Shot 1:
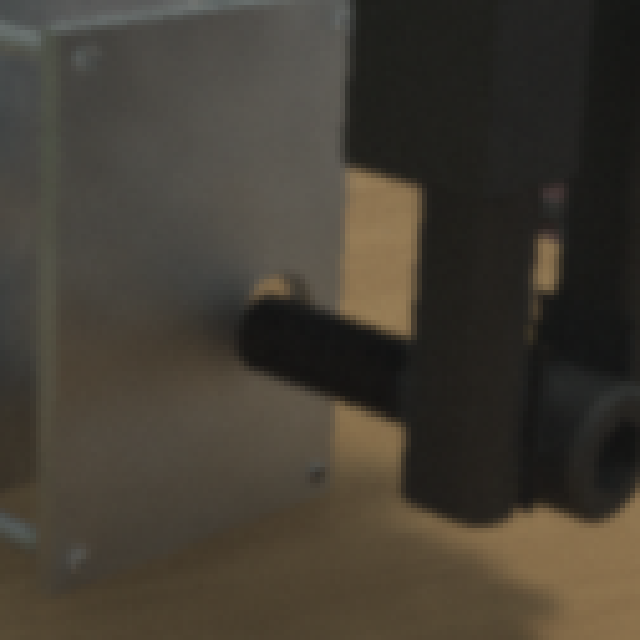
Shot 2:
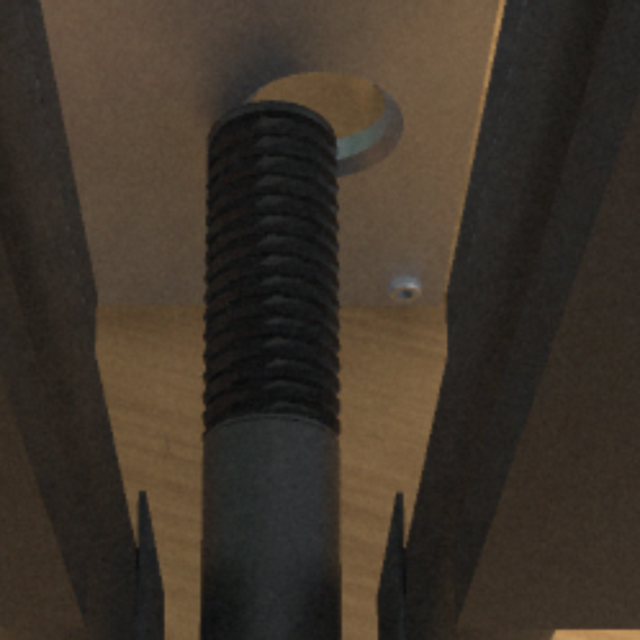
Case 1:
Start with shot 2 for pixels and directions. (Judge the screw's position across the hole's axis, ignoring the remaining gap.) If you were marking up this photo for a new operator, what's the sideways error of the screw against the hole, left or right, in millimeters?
Left, 5.6 mm
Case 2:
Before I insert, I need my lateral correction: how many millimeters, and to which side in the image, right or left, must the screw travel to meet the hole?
5.6 mm, right
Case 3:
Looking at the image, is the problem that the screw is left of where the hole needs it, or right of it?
It's left of it.
